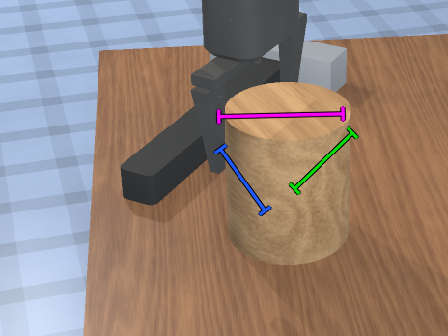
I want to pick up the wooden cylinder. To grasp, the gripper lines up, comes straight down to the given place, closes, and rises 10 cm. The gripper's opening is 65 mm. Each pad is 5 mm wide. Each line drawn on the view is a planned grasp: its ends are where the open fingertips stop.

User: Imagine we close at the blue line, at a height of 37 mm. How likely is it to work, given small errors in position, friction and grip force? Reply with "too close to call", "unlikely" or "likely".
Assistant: unlikely
